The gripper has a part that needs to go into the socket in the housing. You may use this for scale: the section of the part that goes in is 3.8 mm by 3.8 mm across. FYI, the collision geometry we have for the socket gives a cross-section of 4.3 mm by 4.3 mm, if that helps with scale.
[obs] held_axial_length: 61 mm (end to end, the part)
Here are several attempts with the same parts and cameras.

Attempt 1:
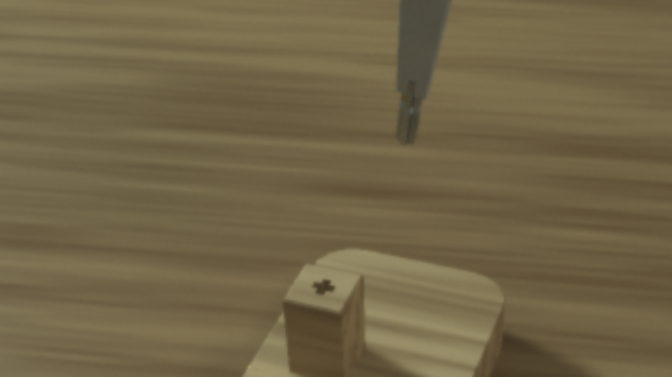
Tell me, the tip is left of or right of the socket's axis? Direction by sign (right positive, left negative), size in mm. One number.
16.0
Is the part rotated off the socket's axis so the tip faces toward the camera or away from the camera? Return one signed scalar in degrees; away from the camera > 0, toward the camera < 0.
6
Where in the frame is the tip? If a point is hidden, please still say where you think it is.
[405, 141]
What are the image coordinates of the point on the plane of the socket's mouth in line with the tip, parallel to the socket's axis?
[405, 192]
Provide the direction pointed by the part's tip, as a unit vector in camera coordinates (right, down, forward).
[-0.07, 0.60, 0.80]

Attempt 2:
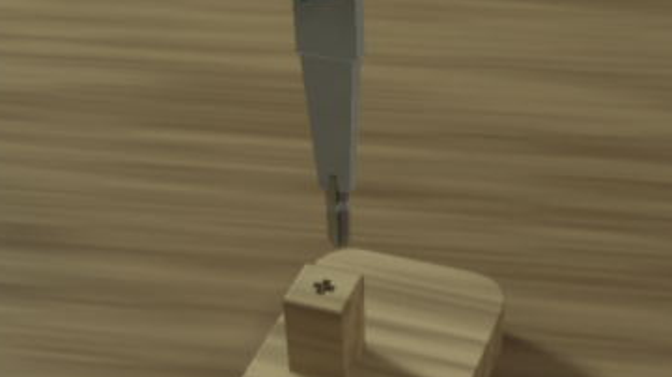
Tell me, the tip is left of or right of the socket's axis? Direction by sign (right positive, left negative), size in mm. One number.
3.3
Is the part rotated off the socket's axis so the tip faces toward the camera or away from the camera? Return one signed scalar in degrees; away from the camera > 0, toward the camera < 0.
-4
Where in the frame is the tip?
[339, 243]
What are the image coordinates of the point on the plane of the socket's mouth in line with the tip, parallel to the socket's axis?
[341, 290]
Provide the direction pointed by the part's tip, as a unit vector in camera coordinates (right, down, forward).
[0.05, 0.73, 0.68]

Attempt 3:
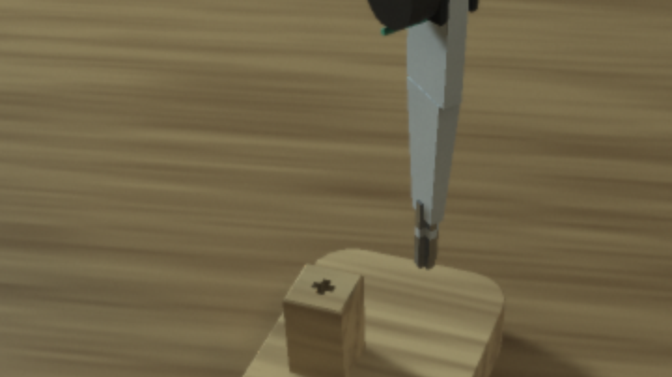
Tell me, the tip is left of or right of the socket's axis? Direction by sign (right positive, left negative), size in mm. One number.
17.9
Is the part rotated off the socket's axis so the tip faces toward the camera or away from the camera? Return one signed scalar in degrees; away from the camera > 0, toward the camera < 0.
5
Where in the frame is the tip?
[425, 264]
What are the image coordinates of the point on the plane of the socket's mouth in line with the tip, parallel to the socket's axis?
[424, 315]
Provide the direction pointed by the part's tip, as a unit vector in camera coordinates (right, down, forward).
[0.03, 0.62, 0.79]

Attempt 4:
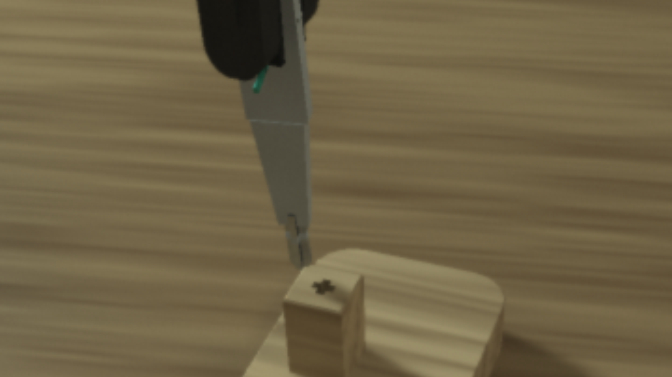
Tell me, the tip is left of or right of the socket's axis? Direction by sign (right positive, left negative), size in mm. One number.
-3.7
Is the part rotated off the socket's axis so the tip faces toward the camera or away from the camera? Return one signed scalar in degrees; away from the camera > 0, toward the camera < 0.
9
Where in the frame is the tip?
[301, 264]
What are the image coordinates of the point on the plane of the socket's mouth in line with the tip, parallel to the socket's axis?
[302, 274]
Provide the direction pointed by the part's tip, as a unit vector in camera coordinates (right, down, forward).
[0.08, 0.55, 0.83]

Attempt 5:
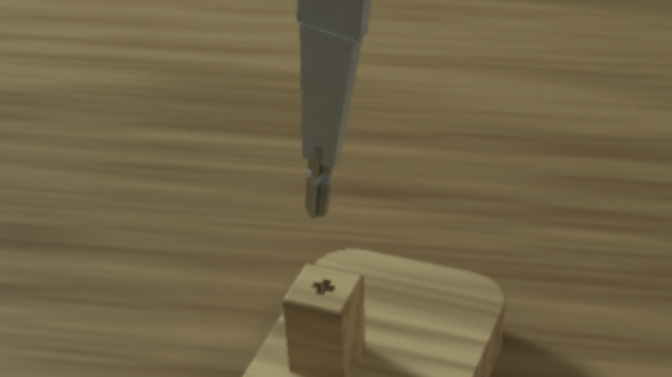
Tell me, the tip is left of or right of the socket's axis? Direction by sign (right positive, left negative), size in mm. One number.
-0.5
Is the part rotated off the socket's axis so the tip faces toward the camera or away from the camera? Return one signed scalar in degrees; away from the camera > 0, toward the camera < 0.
4
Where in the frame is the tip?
[316, 213]
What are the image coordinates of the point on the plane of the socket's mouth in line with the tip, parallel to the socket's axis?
[321, 290]
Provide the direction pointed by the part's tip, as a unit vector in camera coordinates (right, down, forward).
[-0.08, 0.64, 0.77]
